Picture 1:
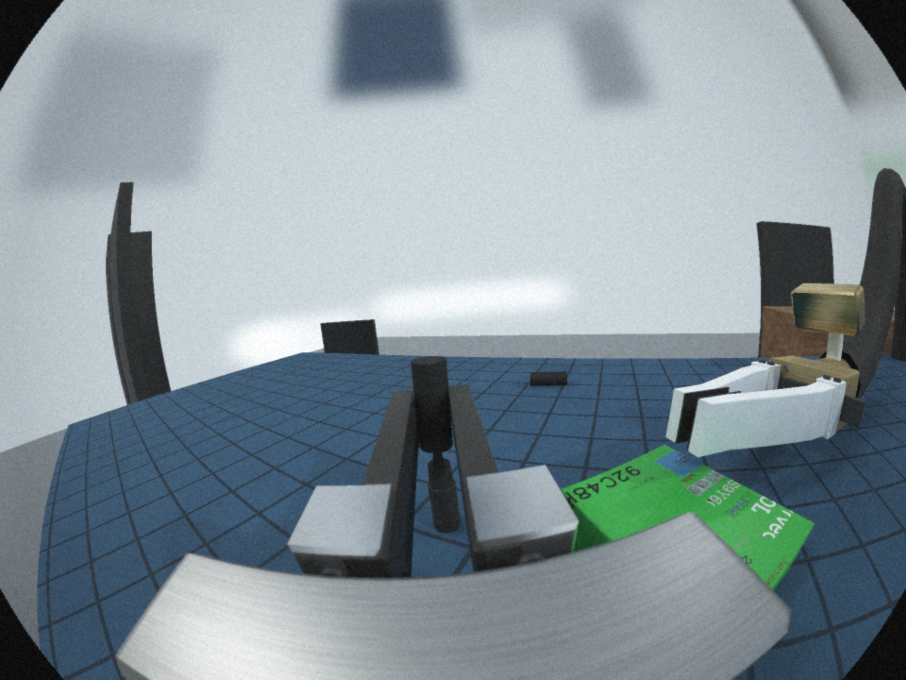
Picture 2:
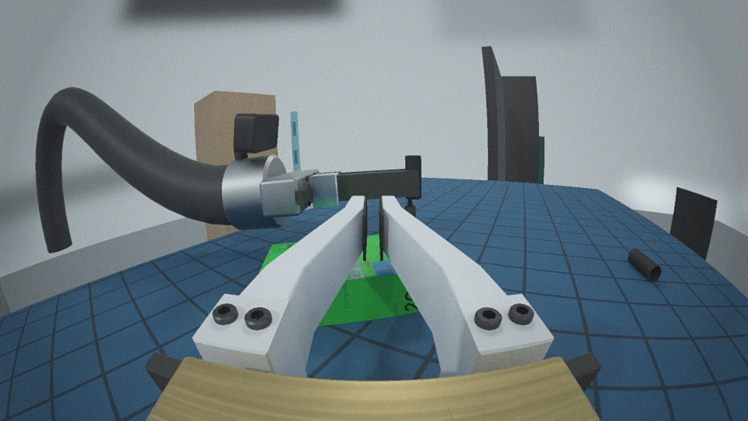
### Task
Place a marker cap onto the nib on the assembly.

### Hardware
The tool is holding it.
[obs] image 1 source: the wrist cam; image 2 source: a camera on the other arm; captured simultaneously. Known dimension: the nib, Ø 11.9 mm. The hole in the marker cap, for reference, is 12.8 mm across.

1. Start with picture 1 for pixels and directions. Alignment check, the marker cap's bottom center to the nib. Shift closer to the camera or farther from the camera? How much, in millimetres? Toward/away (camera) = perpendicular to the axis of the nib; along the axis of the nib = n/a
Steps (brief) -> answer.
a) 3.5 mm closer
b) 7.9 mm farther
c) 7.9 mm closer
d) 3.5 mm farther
Picture 1: bottom at [436, 445], nib at [437, 449]
Picture 2: bottom at [413, 198], nib at [409, 198]
Let g be the gap along the axis, d the offset away from picture 1's camera, and s the offset to the right in picture 1
s ≈ 0.0 mm
In picture 1 it looks 2.0 mm out along the axis: 0.88 g + 0.48 d = 2.0
In picture 2 it looks 3.4 mm across the axis (right is positive): 0.98 d + 0.18 s = 3.4
Solving: g = 0.4 mm, d = 3.5 mm
=> a
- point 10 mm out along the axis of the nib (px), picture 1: [434, 430]
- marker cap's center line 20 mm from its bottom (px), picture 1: [432, 406]
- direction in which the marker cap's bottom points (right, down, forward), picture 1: [0.07, 0.98, 0.16]
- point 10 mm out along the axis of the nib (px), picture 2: [409, 188]
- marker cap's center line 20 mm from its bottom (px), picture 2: [413, 177]
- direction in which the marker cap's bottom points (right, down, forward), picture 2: [0.03, 0.96, 0.27]
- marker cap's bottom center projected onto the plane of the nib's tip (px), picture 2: [413, 198]
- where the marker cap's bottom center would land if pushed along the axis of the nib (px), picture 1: [436, 446]
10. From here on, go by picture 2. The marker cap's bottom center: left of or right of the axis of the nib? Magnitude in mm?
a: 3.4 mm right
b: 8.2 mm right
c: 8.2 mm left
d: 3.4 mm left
a
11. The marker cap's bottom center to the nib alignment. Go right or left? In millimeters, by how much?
3.4 mm left
